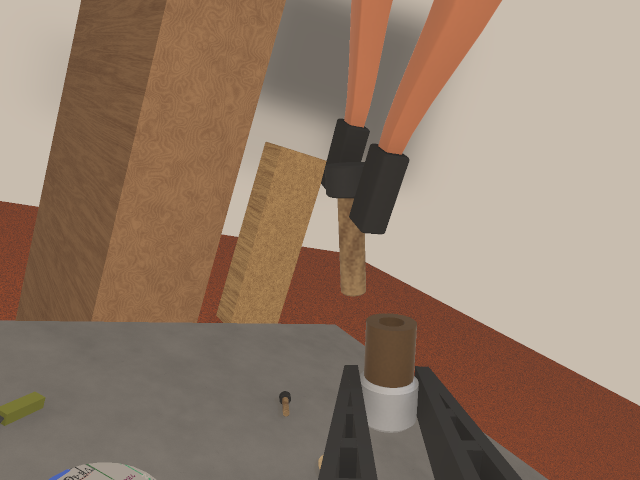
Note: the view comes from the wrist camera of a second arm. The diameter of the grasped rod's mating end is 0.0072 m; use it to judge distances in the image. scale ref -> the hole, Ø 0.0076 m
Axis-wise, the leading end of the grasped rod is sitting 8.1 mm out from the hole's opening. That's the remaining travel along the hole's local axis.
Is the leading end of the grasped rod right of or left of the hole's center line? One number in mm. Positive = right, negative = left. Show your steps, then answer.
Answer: Tip at (353, 292), hole at (391, 321)
Gap along the axis ≈ 8.1 mm
Pushed straight in, it lands at (352, 319)
Its miss has a component of 38.9 px left
Scale that way ≈ 3.5 px/mm
Offset = 38.9 / 3.5 = 11.1 mm
Answer: -11.1
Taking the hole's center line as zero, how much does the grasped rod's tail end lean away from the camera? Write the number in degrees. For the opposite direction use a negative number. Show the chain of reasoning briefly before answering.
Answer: If it were straight, the grasped rod would be seen about 73° from end-on
It's seen about 70° from end-on
Its tail end leans 73 - 70 = 3° toward the camera, so its tip points away from the camera
Answer: -3
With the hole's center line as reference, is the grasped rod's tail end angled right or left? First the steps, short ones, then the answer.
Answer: Tip at (353, 292)
30 mm back along its center line: (350, 187)
If it were straight, that would be at (357, 187)
The difference has a component of 6.5 px left
At about 3.68 px/mm, that's 6.5 / 3.68 = 1.8 mm
Its tail end leans asin(1.8 / 30) = 3° that way, so its tip points right
Answer: Left
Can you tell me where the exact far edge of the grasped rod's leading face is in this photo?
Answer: (354, 288)
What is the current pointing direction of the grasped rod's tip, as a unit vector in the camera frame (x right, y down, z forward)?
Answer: [0.05, 0.97, 0.24]
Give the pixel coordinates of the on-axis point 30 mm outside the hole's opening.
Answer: (396, 217)
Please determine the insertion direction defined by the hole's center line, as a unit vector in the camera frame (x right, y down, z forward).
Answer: [-0.02, 0.98, 0.19]
